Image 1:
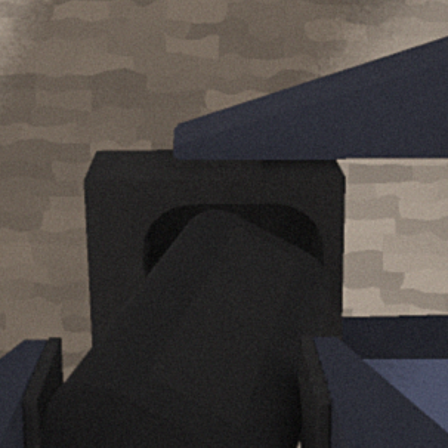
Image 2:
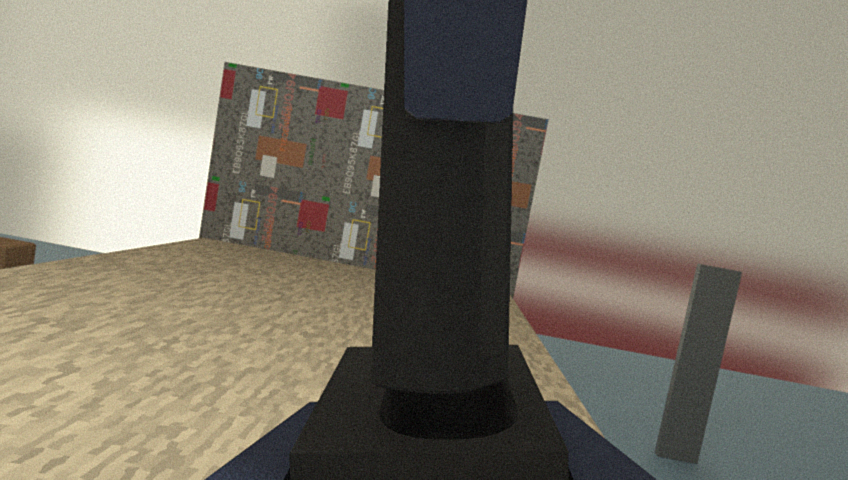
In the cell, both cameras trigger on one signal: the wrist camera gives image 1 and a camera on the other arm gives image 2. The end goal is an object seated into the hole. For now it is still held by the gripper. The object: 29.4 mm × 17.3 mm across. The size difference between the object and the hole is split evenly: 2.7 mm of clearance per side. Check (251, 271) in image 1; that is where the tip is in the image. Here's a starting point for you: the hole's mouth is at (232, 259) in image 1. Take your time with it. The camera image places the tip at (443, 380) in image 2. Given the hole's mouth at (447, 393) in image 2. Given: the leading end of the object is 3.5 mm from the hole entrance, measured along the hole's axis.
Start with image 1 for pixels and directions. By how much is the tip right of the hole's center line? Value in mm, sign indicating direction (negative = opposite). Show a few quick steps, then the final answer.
Tip at (251, 271), hole at (232, 259)
Gap along the axis ≈ 3.5 mm
Pushed straight in, it lands at (250, 263)
Its miss has a component of 17.0 px right
Scale that way ≈ 5.21 px/mm
Offset = 17.0 / 5.21 = 3.3 mm
Answer: 3.3

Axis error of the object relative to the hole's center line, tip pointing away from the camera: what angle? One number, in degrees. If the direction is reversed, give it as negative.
4

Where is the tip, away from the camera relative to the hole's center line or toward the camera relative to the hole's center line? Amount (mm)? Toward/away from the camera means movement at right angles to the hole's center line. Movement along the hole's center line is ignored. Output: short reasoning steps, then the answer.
Image 1: tip at (251, 271), hole at (232, 259)
Image 2: tip at (443, 380), hole at (447, 393)
Let g be the gap along the axis, d the offset away from image 1's camera, and s the offset to the right in image 1
s ≈ 3.3 mm
In image 1 it looks 2.4 mm out along the axis: 0.41 g + 0.91 d - 0.02 s = 2.4
In image 2 it looks 2.0 mm out along the axis: 0.93 g - 0.04 d - 0.37 s = 2.0
Solving: g = 3.5 mm, d = 1.1 mm
Answer: away, 1.1 mm

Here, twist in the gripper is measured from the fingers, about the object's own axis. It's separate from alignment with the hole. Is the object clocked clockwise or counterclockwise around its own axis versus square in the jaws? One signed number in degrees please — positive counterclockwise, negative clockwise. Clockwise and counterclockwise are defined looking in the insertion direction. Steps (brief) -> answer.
Across its tip, its midline runs from (184, 235) to (320, 307)
Square in the fingers, that would run from (178, 265) to (328, 277)
So it's rolled about 25° clockwise
Answer: -25

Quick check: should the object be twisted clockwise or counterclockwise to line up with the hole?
counterclockwise

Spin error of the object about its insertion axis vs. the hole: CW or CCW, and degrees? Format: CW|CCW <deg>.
CW 25

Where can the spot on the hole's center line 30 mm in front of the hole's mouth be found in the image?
(240, 340)

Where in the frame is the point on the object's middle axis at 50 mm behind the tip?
(184, 415)

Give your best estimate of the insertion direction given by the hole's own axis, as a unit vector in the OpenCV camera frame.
[0.03, -0.22, 0.97]

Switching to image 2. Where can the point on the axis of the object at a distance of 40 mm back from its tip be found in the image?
(450, 152)

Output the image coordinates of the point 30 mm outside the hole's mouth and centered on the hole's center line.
(444, 224)

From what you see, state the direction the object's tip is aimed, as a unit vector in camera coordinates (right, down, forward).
[-0.04, 0.99, -0.11]

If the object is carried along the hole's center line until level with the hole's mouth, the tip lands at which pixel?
(443, 400)

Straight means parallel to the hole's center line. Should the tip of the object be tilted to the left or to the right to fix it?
The tip should be tilted to the right.

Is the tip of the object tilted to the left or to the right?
The tip is tilted to the left.
